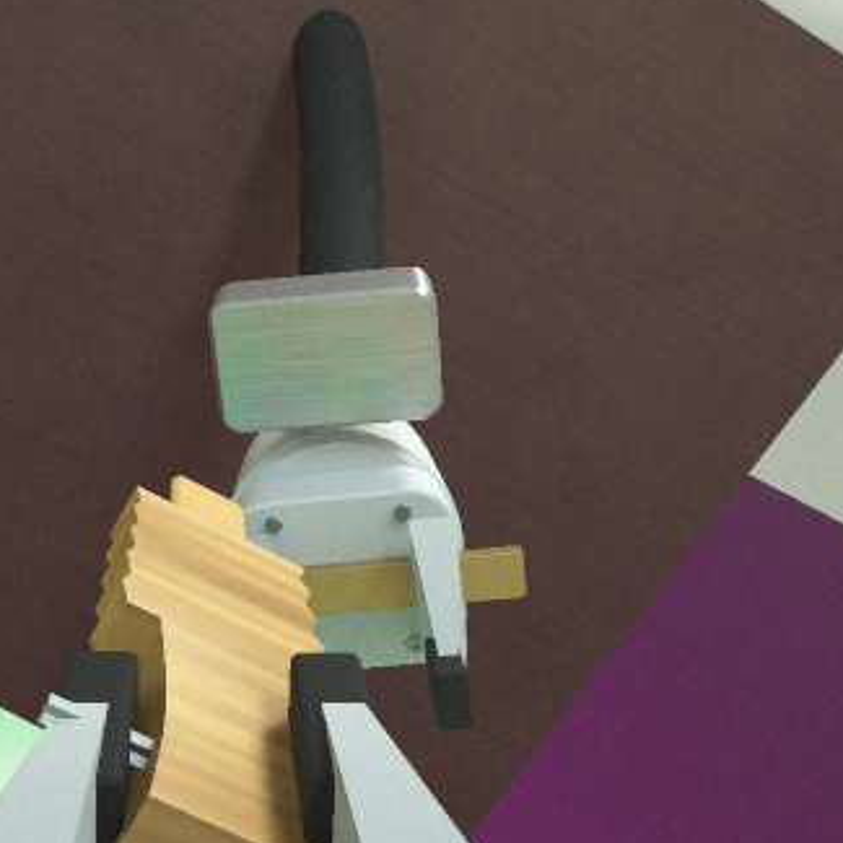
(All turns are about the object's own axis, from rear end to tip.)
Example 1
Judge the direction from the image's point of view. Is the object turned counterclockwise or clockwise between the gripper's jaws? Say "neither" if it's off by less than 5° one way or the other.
clockwise

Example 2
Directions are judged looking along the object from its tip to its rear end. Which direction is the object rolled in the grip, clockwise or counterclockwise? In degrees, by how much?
27° counterclockwise

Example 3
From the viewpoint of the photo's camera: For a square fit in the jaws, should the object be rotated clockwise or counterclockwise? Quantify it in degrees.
27° counterclockwise
